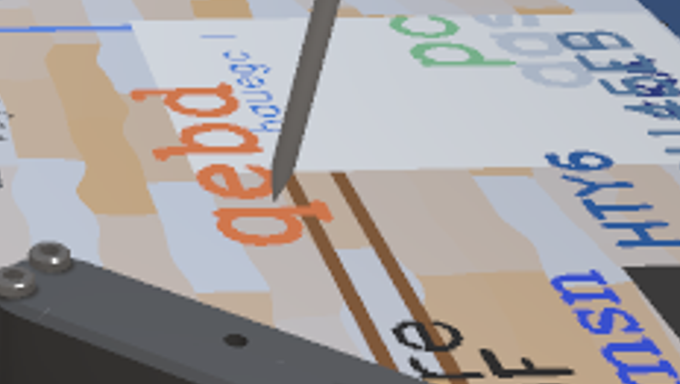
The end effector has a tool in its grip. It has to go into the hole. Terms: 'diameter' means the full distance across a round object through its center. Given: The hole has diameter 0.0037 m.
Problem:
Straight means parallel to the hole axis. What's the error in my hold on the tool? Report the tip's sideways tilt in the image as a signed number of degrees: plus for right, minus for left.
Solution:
-6.5°
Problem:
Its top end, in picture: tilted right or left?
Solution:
right
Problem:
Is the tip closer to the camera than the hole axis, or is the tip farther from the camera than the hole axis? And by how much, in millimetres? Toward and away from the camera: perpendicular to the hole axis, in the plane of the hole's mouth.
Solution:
farther, 0.8 mm
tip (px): (273, 200)
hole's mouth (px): (235, 340)
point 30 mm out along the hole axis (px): (261, 148)
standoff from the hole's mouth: 22.3 mm
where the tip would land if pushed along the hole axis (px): (254, 340)
